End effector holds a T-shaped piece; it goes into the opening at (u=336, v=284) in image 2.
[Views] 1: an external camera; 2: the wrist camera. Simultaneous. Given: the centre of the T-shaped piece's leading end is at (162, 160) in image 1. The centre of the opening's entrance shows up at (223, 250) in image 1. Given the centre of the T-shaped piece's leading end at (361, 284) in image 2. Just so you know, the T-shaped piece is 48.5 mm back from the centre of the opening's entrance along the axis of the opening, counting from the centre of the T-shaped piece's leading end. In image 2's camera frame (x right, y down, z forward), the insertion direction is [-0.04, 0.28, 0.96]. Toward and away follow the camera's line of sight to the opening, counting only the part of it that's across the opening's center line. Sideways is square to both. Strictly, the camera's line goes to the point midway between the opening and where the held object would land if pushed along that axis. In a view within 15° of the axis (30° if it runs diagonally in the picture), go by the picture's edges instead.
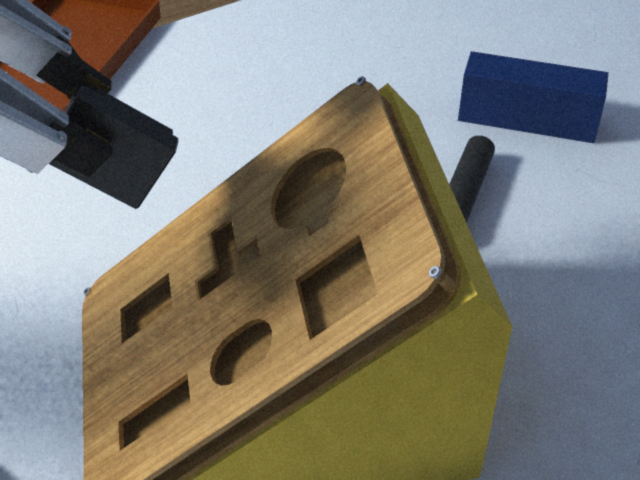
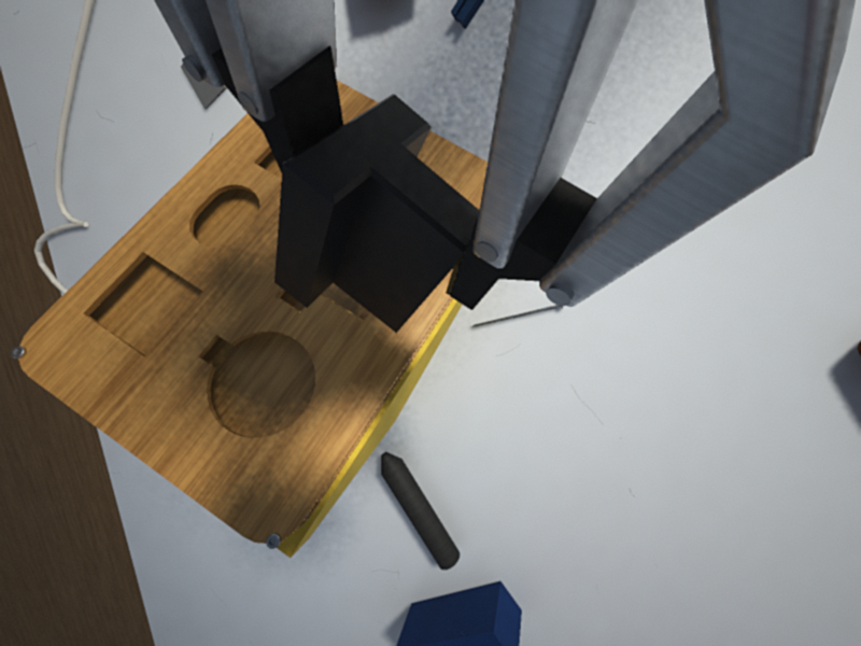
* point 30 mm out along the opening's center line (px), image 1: (183, 220)
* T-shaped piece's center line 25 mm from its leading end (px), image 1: (118, 136)
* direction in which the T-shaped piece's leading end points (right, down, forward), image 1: [0.83, 0.45, 0.31]
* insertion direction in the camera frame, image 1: [0.61, 0.50, 0.62]
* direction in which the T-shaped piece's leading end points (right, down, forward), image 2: [-0.39, 0.38, 0.84]
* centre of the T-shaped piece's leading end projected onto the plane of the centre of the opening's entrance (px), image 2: (375, 323)
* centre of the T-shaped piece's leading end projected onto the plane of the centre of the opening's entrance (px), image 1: (226, 209)
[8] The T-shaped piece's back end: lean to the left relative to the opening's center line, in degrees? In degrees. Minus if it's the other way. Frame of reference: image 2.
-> -22
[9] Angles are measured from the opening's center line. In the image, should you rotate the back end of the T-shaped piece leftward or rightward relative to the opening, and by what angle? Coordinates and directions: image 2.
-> Leftward, 22°
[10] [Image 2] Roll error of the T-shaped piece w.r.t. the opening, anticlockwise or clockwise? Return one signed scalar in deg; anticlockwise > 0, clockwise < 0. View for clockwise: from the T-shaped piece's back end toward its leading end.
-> -2
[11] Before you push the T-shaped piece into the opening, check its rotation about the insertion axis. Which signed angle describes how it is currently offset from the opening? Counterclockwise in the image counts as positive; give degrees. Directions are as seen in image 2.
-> -2°
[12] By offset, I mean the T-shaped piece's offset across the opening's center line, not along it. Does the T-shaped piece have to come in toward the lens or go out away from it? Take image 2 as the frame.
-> out
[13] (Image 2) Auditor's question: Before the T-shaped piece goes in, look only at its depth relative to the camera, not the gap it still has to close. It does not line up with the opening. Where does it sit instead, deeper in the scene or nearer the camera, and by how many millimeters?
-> Nearer the camera, 26.3 mm
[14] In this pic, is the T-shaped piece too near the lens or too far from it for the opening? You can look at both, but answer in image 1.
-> Too far
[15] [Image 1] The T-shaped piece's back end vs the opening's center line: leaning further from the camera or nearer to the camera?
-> further
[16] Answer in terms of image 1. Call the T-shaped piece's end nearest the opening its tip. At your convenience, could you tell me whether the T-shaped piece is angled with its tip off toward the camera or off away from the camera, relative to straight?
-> Toward
